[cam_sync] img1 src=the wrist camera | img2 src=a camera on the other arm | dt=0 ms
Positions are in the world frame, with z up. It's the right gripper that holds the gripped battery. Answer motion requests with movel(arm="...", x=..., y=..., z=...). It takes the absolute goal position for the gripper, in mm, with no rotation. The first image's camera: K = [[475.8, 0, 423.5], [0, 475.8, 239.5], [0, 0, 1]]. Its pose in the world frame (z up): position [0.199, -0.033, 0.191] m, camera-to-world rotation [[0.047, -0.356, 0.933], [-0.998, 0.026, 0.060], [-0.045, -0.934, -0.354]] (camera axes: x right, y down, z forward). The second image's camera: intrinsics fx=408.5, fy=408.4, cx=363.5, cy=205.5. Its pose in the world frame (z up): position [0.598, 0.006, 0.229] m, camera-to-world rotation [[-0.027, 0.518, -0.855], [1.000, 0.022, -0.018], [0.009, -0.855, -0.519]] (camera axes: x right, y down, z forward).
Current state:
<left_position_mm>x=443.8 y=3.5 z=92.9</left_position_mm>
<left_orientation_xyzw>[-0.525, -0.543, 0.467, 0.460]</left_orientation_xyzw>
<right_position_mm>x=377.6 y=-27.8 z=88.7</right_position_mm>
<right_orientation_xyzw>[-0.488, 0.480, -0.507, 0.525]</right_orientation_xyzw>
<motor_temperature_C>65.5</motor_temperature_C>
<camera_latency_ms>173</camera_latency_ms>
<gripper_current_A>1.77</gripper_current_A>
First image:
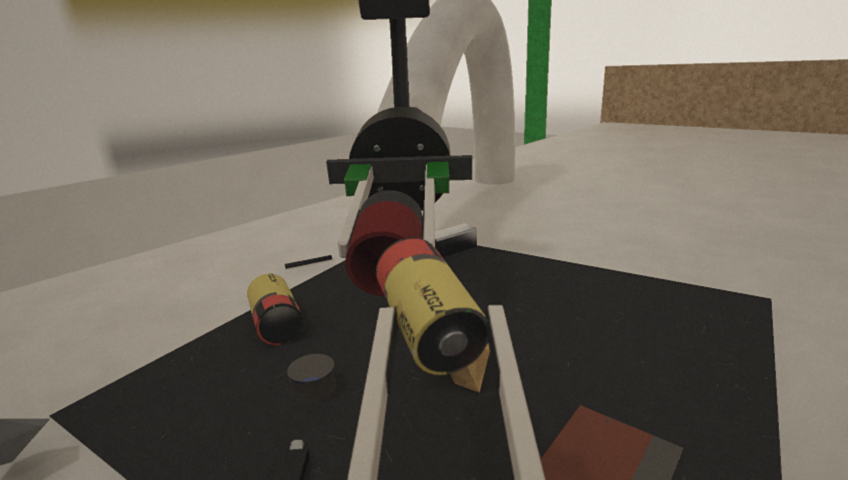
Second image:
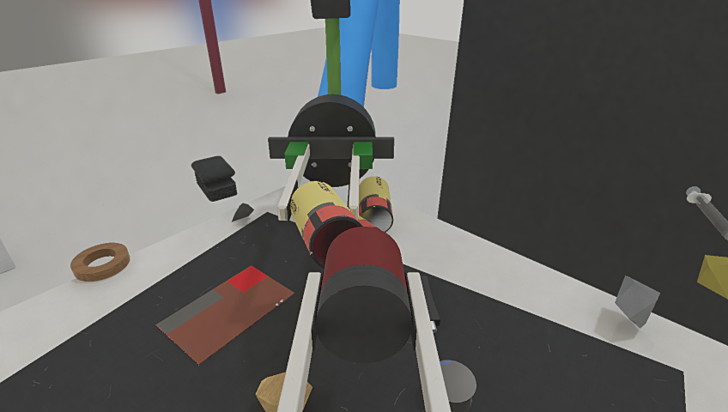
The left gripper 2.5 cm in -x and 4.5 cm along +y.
movel(arm="left", x=418.8, y=48.5, z=92.9)

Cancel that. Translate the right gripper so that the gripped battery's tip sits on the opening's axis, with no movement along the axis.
movel(arm="right", x=377.9, y=-14.2, z=84.3)

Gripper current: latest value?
1.77 A
